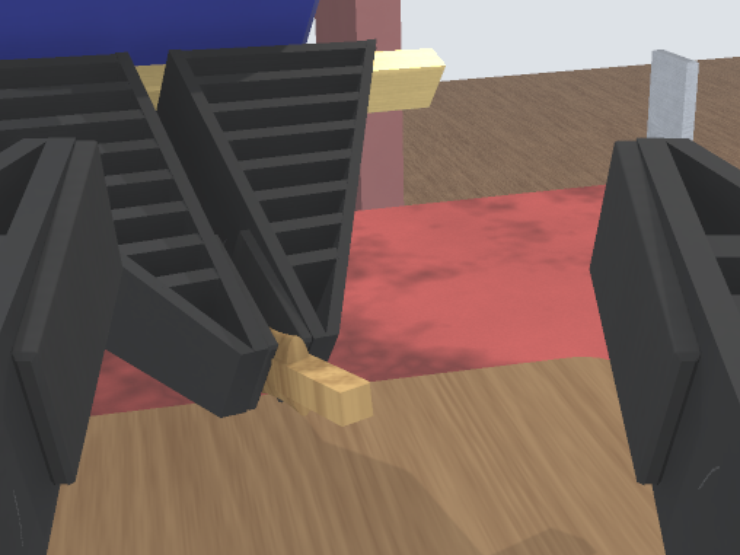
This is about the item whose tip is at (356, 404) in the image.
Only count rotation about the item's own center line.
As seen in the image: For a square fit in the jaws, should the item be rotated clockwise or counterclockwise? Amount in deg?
4° clockwise
